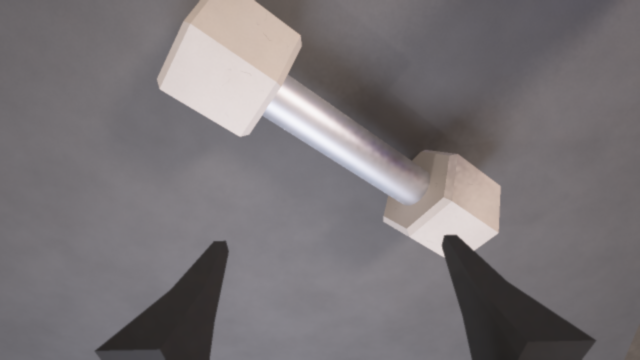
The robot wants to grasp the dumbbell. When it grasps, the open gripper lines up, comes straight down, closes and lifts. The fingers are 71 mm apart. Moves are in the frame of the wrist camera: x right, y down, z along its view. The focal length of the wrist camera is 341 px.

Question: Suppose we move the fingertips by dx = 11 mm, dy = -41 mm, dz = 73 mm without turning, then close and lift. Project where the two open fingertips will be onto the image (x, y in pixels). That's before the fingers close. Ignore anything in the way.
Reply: (283, 145) and (414, 141)

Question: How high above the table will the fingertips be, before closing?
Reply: 27 mm

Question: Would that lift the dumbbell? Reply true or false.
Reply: false
